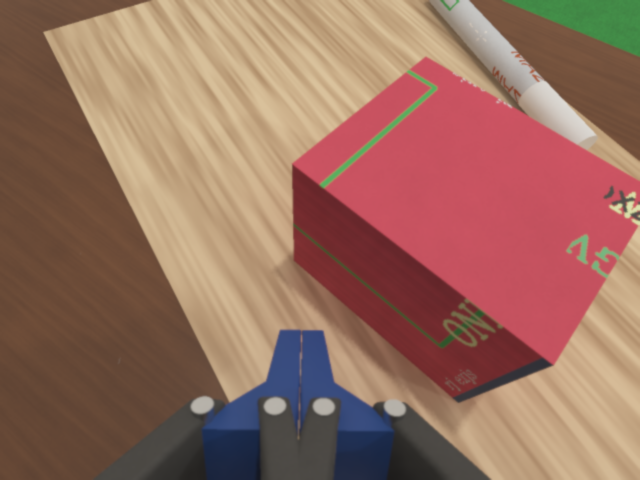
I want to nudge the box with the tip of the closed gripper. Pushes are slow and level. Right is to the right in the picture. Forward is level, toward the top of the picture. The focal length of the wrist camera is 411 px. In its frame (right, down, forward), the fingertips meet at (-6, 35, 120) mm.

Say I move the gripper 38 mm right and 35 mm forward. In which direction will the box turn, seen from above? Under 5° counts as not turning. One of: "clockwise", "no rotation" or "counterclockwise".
no rotation
